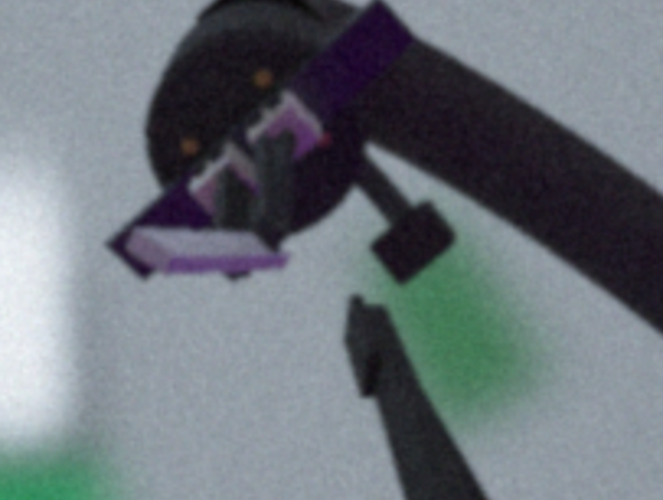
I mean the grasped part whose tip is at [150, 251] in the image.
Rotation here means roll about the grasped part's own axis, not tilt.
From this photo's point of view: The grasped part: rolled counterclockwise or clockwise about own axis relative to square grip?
counterclockwise
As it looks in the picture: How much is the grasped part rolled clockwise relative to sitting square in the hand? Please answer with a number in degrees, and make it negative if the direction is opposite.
-22
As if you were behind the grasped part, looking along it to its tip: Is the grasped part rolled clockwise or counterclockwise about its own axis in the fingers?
clockwise
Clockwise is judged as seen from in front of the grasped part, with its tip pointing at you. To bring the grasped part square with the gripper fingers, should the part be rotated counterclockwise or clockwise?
clockwise
